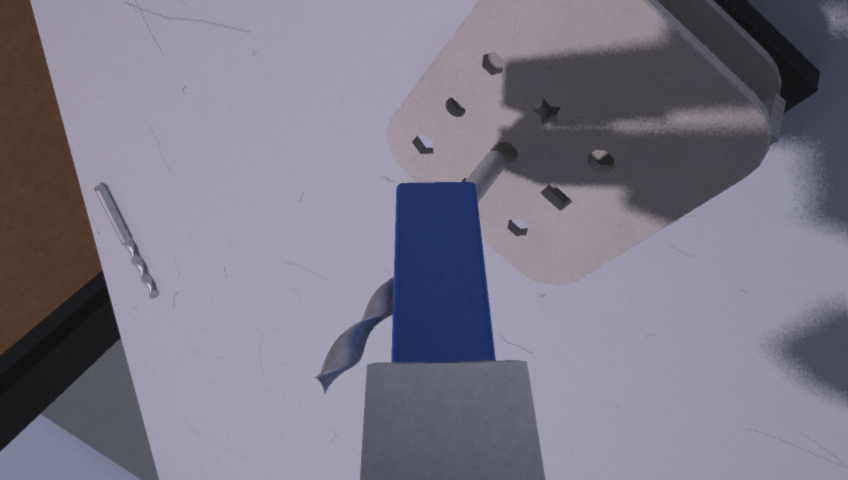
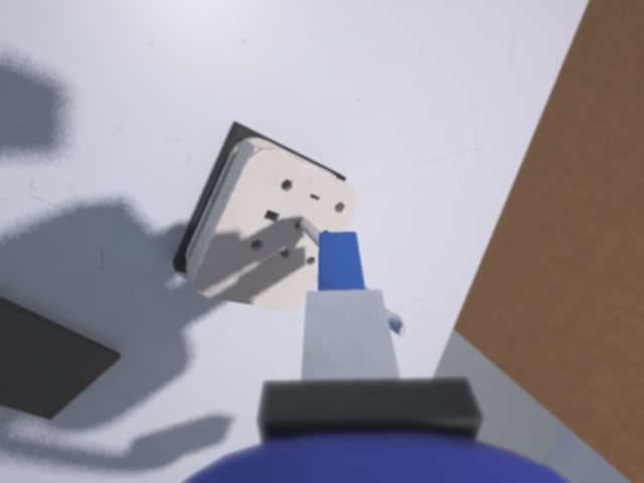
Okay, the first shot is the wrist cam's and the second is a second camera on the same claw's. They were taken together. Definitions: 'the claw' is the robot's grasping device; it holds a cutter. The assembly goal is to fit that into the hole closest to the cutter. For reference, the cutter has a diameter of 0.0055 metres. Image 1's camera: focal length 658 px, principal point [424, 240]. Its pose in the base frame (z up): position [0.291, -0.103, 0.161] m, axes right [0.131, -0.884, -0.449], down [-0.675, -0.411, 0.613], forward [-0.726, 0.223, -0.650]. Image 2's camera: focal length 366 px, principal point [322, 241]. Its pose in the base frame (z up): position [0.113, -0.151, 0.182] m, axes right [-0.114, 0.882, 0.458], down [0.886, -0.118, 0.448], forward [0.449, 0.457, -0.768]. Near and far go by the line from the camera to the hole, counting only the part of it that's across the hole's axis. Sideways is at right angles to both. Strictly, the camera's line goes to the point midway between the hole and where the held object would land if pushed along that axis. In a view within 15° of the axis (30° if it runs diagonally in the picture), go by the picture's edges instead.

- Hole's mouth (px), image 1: [506, 152]
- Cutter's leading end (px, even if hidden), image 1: [496, 159]
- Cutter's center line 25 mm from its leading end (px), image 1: [454, 213]
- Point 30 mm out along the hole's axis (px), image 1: [455, 225]
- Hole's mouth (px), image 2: [299, 226]
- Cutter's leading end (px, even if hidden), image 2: [304, 223]
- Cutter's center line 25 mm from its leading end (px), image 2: [327, 249]
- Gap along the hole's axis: 1 mm
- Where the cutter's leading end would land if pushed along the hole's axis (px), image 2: [302, 222]
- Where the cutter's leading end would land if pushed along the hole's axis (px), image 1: [498, 156]
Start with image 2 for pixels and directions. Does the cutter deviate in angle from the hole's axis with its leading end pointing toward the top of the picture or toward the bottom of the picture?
Up
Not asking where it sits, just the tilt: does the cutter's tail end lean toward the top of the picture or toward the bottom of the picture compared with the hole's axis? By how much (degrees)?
2° down
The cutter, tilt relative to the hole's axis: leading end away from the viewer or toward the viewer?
Toward
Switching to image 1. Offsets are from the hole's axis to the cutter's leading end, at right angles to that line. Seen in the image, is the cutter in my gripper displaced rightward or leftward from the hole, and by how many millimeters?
Leftward, 1 mm
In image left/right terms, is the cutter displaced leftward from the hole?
Yes
